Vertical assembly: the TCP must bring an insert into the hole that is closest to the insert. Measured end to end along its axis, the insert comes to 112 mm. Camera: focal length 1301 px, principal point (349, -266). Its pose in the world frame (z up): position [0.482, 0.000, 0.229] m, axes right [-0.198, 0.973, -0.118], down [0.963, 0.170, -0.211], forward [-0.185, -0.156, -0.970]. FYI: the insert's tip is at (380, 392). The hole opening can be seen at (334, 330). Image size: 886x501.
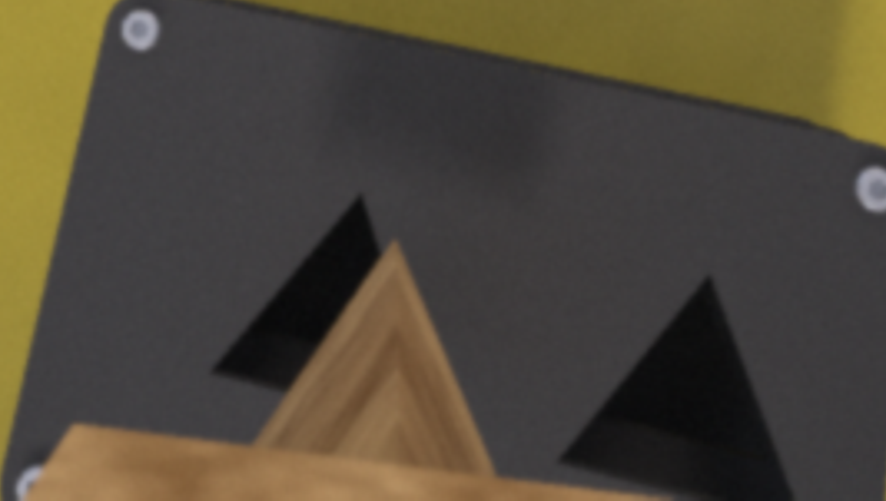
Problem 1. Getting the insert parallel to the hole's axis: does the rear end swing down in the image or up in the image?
Up
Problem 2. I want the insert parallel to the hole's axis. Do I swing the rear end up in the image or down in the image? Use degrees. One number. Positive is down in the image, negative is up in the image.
-2
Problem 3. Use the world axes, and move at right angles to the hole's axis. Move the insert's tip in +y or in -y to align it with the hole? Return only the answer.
-y
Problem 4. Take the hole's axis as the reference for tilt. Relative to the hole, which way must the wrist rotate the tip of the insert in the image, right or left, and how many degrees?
Right, 5 degrees
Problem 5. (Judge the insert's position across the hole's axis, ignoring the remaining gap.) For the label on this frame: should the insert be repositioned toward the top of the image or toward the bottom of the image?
Top
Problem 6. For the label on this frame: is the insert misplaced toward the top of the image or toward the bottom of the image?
Bottom
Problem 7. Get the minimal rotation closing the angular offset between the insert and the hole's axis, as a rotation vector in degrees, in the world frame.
[5, -1, 0]
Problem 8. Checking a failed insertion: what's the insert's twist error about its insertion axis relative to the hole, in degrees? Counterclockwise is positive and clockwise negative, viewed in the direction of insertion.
5°
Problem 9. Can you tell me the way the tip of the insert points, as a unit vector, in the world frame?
[-0.02, -0.09, -1.00]
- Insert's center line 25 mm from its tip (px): (378, 476)
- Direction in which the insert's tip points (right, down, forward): [0.03, 0.17, 0.98]
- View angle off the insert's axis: 17 deg
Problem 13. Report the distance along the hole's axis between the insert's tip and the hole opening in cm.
Unclear when looking along the axis: about 1.50 to 3.50 cm. A side view would help.
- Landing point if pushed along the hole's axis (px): (394, 350)
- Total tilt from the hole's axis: 6 deg
